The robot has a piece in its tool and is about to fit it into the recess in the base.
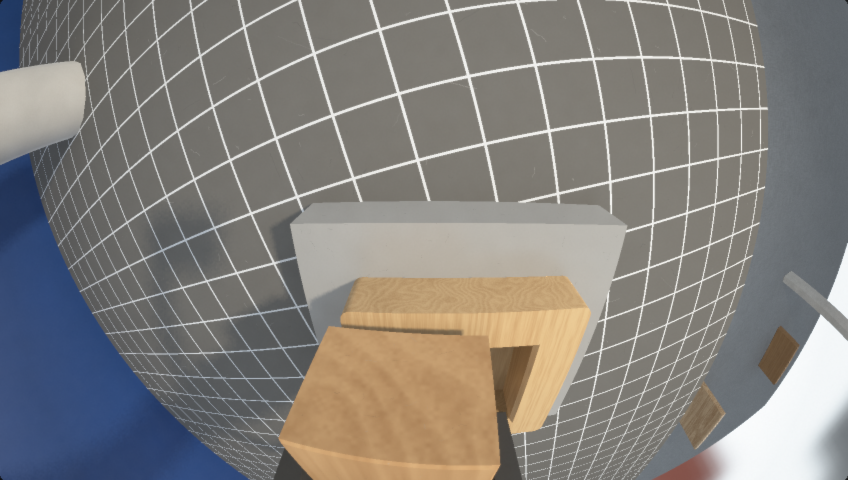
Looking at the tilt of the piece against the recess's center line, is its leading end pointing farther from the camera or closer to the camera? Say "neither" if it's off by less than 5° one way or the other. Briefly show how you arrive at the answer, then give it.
If it were straight, the piece would be seen about 51° from end-on
It's seen about 54° from end-on
Its rear end leans 54 - 51 = 3° farther from the camera, so its leading end points closer to the camera
=> neither

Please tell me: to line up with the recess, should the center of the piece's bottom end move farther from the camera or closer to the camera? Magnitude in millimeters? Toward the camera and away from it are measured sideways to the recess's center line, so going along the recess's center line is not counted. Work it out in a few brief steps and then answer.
Leading end at [409, 379], recess at [460, 394]
Gap along the axis ≈ 4.8 mm
Pushed straight in, it lands at [410, 371]
Its miss has a component of 24.2 px closer to the camera
Scale that way ≈ 1.35 px/mm
Offset = 24.2 / 1.35 = 17.9 mm
=> 17.9 mm farther

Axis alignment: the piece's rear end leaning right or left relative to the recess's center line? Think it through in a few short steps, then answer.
Leading end at [409, 379]
30 mm back along its center line: [399, 443]
If it were straight, that would be at [405, 443]
The difference has a component of 5.5 px left
At about 2.88 px/mm, that's 5.5 / 2.88 = 1.9 mm
Its rear end leans asin(1.9 / 30) = 4° that way, so its leading end points right
=> Left

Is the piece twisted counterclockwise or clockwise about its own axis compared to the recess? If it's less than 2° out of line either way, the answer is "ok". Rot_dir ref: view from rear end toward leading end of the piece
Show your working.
Across its leading end, its midline runs from [345, 372] to [477, 382]
Matched to the recess, that would run from [345, 372] to [477, 382]
So it's rolled about 0°
=> ok

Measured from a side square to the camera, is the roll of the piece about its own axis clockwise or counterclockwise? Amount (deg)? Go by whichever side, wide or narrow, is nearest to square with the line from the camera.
7° counterclockwise
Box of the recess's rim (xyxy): [392, 348, 534, 424]
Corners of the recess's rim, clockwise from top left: [392, 351], [534, 348], [509, 421], [400, 424]
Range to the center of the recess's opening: 14.5 cm
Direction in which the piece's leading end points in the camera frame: [0.08, -0.45, 0.89]
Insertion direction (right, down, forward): [0.02, -0.42, 0.91]
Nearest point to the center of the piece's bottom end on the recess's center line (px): [460, 402]
